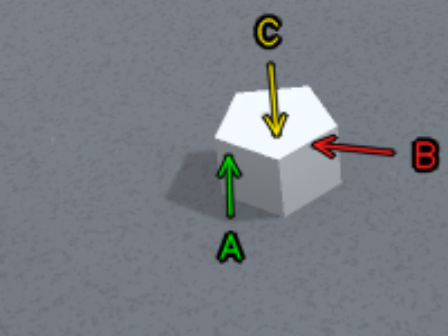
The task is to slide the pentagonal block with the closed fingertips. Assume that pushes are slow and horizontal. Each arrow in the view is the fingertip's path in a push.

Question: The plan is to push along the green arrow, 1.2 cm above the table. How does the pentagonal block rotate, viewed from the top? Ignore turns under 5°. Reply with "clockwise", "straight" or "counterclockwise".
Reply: clockwise
